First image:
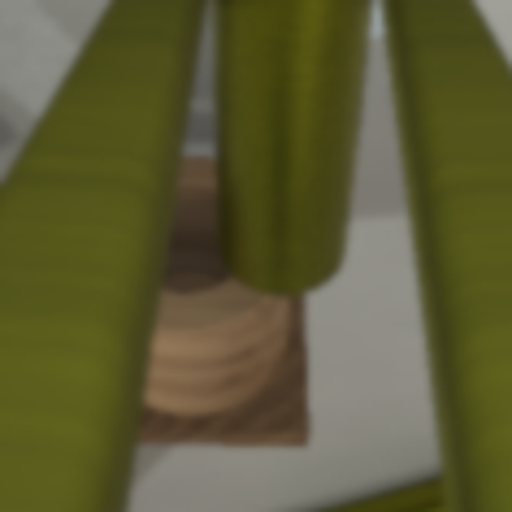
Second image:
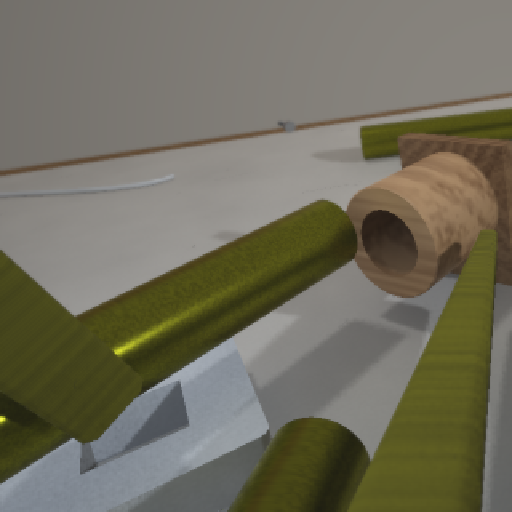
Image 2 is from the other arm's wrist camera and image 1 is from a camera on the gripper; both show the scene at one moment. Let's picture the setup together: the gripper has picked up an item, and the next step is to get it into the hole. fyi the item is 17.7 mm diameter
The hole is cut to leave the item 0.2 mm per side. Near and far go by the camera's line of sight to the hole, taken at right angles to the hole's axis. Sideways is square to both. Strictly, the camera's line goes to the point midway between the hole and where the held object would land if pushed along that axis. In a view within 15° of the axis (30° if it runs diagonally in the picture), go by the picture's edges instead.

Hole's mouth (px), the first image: (184, 239)
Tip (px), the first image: (282, 241)
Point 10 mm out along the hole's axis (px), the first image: (181, 202)
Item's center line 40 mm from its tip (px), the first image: (290, 63)
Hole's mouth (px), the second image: (388, 243)
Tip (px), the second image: (331, 232)
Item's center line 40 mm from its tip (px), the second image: (176, 318)
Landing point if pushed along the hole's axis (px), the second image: (346, 224)
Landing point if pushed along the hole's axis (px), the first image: (282, 260)

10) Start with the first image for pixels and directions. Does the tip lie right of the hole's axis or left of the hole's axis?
Right

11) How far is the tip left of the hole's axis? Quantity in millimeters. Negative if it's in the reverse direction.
-14

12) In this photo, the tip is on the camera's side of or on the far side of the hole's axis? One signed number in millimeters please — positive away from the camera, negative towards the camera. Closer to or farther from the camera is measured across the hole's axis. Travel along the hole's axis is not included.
-4

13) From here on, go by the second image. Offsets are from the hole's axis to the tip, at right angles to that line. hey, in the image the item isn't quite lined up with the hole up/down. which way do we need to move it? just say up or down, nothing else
down
